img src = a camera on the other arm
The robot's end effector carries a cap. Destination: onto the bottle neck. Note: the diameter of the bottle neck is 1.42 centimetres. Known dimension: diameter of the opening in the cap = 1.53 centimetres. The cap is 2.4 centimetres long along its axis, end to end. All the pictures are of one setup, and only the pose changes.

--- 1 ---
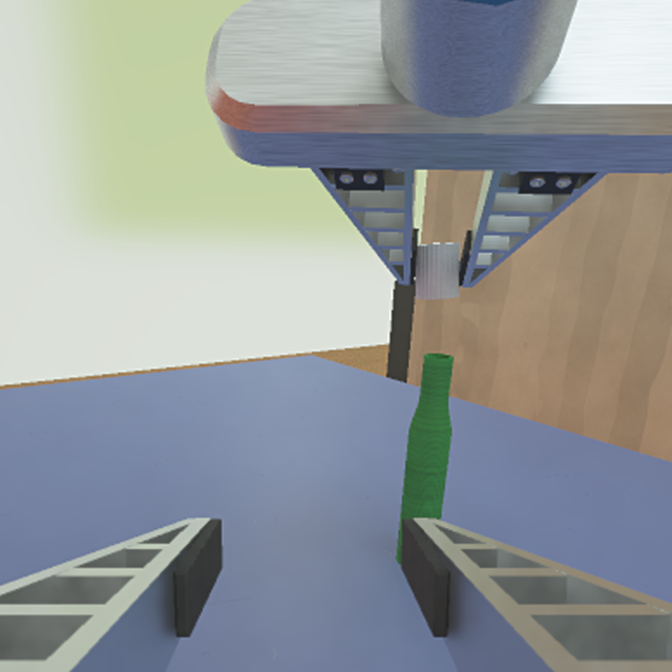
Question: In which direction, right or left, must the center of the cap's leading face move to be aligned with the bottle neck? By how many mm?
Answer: 3.9 mm right

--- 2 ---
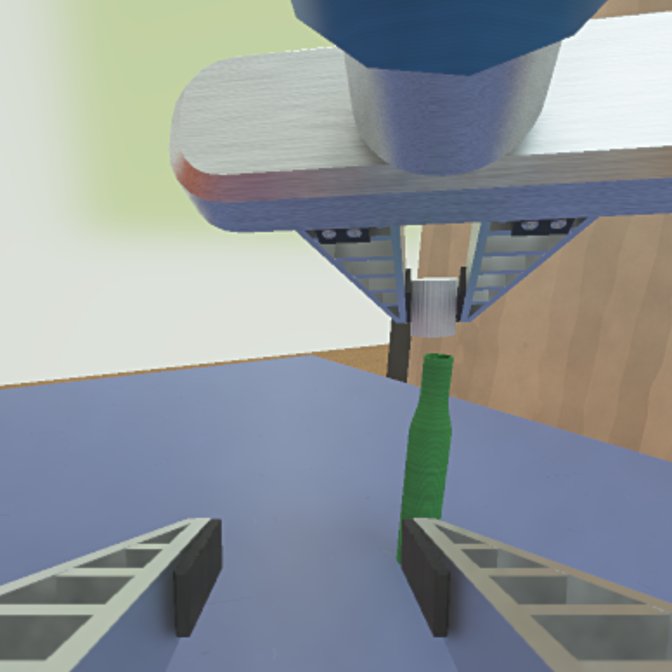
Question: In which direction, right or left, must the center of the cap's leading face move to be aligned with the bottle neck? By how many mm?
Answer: 4.0 mm right
